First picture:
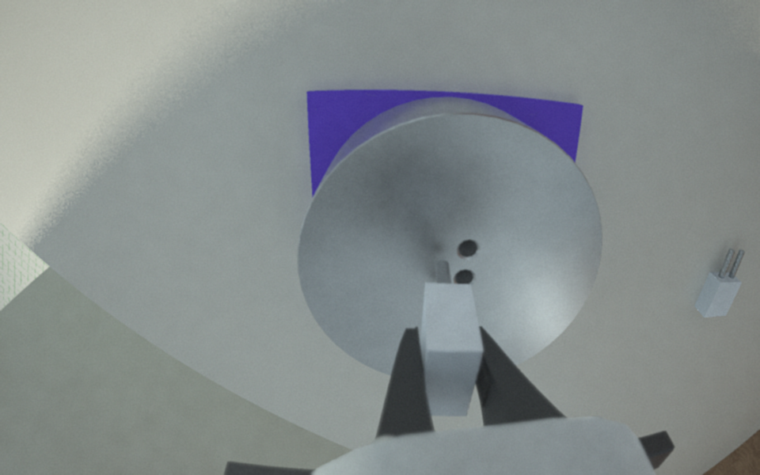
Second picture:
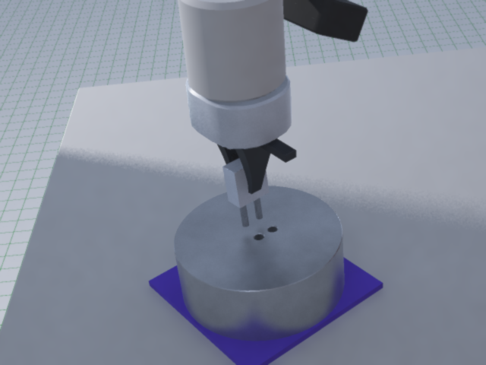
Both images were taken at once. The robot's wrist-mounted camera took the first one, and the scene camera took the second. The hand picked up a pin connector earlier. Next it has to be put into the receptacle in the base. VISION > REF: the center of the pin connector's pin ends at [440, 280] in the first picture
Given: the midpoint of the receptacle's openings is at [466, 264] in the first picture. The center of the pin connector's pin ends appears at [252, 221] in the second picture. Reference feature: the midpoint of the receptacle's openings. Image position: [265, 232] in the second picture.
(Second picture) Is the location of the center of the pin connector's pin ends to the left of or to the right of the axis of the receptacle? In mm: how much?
left, 8.0 mm
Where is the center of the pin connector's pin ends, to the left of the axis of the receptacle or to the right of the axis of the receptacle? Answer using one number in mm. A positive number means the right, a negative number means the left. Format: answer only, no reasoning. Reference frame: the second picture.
-8.0
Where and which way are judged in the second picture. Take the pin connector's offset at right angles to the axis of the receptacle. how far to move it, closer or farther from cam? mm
closer, 6.2 mm
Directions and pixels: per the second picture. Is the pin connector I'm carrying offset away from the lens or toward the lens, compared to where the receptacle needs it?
It's offset away from the lens.
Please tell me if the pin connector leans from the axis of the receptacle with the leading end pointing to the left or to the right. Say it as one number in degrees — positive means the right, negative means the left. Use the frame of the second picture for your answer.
+2
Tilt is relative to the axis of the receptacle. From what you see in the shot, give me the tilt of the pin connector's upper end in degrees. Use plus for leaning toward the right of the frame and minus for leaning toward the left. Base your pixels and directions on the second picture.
-2°
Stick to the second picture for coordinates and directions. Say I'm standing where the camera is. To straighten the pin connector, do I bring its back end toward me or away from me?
Toward
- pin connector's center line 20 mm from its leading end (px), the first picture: [443, 317]
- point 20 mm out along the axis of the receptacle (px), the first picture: [476, 297]
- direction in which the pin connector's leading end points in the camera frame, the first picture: [0.09, -0.46, 0.88]
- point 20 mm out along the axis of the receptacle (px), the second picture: [263, 209]
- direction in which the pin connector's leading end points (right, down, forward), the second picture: [0.13, 0.84, 0.52]
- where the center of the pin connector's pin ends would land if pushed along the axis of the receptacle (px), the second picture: [253, 228]
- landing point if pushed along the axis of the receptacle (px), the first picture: [439, 271]
